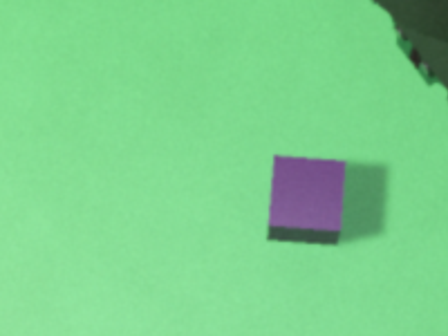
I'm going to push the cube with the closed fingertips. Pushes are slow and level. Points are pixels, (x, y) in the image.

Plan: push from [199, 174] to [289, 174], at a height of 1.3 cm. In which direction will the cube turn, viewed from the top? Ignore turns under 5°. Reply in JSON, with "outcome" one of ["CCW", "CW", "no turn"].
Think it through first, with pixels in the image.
In the image, it goes mostly right.
The center of mass is at [305, 201].
The push's line passes above the center of mass.
Pushing right, above the center of mass, turns it clockwise.
Answer: {"outcome": "CW"}
